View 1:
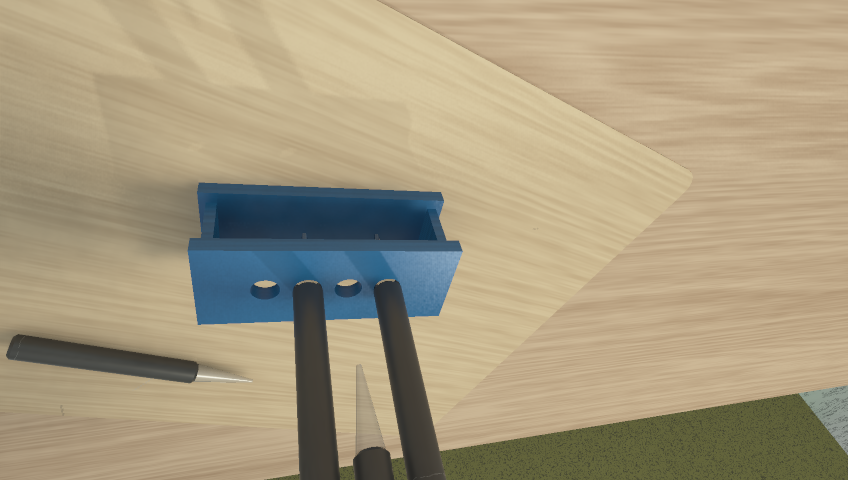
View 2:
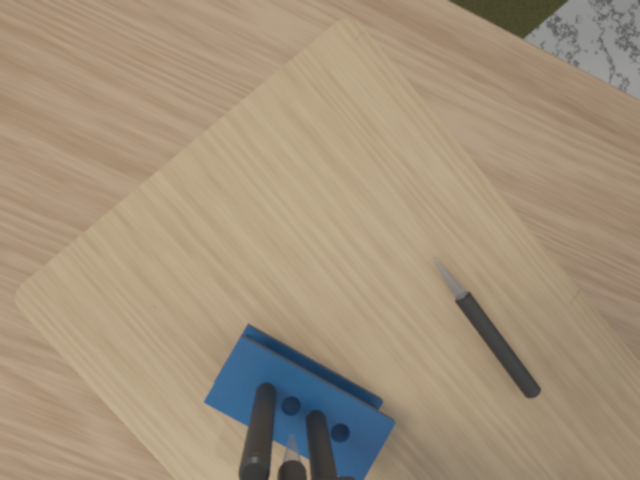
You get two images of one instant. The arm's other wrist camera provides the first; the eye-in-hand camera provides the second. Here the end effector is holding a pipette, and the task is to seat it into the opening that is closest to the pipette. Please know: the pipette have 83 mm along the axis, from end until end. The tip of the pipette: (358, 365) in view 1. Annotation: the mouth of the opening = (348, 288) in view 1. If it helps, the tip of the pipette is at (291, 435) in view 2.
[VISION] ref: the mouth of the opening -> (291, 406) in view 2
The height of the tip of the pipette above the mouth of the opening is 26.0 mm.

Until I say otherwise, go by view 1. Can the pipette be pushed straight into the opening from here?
Yes. It's lined up and straight, so push it straight in.
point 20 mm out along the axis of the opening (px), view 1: (356, 345)
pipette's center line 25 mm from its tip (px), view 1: (372, 462)
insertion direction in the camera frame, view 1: [-0.21, -0.69, 0.69]
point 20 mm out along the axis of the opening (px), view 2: (291, 428)
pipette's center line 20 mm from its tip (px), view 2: (291, 467)
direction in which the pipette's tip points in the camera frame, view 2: [-0.07, 0.00, 1.00]
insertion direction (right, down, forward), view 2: [-0.07, -0.01, 1.00]
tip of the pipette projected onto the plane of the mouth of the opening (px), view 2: (291, 405)
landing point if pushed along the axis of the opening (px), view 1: (348, 288)
